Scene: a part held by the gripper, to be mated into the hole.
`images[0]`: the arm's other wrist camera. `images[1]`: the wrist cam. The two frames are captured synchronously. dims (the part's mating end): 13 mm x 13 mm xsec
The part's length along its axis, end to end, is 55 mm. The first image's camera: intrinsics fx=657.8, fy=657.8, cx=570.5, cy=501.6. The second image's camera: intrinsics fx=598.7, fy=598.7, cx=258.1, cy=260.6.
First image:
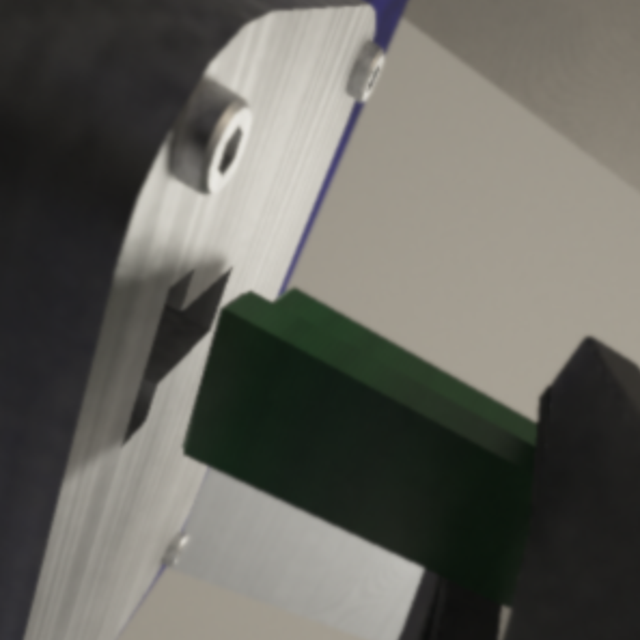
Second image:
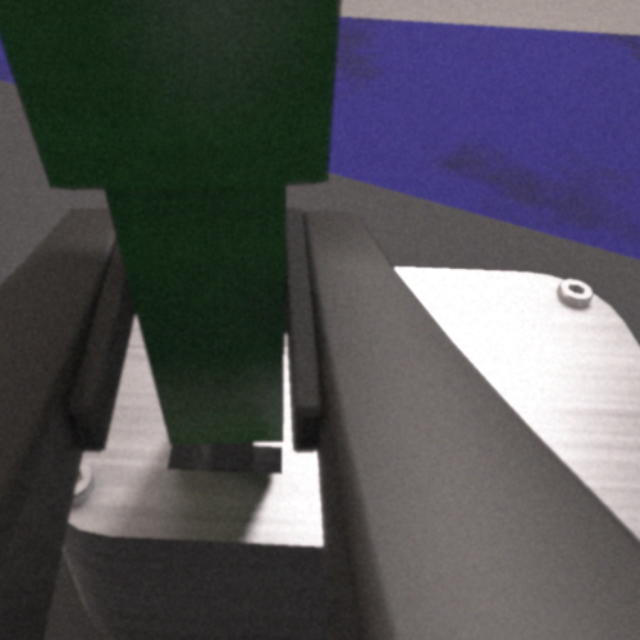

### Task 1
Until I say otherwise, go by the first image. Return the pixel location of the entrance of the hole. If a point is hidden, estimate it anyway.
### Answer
(186, 332)

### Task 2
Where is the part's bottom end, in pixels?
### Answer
(242, 346)

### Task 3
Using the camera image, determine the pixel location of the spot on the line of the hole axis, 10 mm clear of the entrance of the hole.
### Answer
(322, 398)

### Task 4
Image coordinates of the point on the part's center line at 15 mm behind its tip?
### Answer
(423, 441)

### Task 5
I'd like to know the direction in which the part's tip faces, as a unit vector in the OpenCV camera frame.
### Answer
[-0.85, -0.46, -0.26]

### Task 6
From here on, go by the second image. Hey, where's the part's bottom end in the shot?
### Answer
(228, 396)

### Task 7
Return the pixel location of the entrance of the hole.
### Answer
(229, 423)

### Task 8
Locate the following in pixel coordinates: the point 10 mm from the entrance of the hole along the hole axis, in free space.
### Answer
(228, 368)

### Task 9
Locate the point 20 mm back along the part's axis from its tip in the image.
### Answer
(216, 282)

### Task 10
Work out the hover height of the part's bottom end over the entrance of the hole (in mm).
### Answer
3.4 mm

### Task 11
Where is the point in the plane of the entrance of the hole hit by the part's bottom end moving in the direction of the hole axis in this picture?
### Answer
(229, 413)

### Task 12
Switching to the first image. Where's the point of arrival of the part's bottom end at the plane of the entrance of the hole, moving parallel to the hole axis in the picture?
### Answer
(195, 322)

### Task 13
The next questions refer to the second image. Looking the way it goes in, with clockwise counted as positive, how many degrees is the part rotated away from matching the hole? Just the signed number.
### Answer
-2

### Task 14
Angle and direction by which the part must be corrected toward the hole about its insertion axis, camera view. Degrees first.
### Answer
2° clockwise

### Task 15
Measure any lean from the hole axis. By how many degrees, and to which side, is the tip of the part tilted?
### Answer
3° to the right

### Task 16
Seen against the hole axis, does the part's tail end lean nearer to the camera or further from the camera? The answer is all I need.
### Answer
Nearer

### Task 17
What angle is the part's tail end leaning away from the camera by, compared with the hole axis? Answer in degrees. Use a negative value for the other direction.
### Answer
-6

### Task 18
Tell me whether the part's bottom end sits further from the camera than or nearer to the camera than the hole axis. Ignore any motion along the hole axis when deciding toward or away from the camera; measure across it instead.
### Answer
Further

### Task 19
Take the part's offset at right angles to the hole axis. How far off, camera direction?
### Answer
1.5 mm too far from the camera.

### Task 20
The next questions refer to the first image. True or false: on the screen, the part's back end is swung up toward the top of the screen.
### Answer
False

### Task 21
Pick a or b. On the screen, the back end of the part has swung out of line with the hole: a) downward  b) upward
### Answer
a
